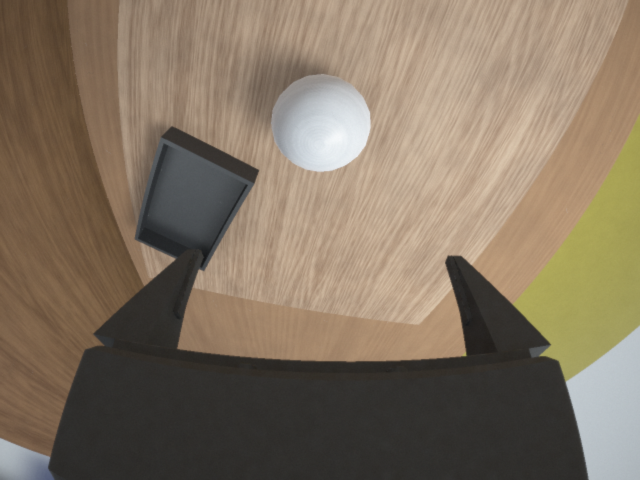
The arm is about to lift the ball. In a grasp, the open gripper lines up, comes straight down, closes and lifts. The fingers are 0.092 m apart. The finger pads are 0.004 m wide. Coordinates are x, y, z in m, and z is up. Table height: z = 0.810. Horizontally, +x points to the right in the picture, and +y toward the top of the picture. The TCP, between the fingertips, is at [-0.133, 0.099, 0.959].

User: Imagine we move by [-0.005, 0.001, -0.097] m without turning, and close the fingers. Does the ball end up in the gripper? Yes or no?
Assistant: No

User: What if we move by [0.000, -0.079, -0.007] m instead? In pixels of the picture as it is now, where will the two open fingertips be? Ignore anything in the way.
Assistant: [244, 337] and [401, 340]

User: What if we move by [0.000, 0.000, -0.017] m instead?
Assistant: [214, 223] and [435, 228]

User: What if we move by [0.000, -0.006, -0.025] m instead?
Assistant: [221, 221] and [428, 226]

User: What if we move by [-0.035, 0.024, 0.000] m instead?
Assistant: [104, 204] and [359, 203]

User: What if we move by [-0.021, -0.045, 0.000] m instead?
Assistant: [189, 313] and [376, 321]

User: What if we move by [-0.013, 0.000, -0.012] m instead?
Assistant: [183, 230] and [409, 235]

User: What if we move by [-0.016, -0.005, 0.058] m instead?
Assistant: [122, 396] and [428, 421]

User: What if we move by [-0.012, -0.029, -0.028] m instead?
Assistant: [211, 251] and [393, 255]
